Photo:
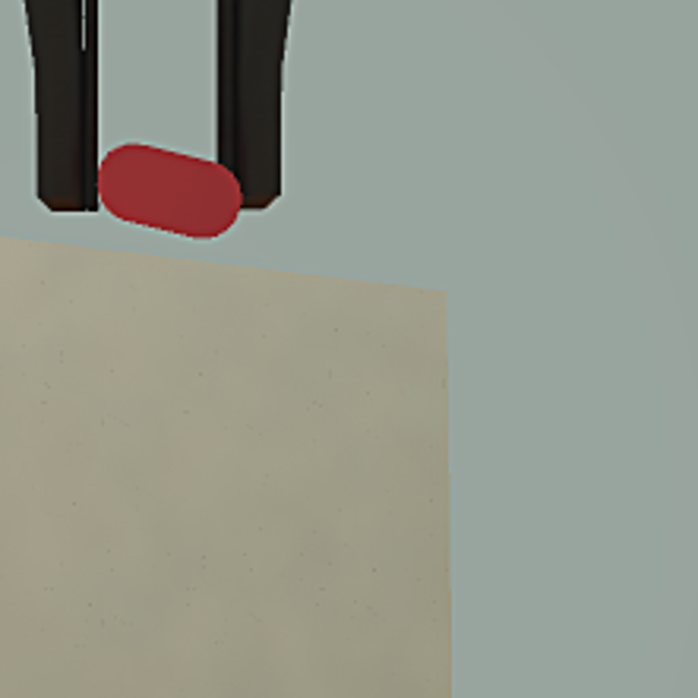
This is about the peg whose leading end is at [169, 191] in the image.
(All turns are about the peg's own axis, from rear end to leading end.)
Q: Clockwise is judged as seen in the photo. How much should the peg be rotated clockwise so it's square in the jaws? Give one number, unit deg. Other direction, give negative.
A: -14

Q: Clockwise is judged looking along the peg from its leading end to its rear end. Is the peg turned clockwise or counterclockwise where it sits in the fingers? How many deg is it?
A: clockwise, 14 degrees
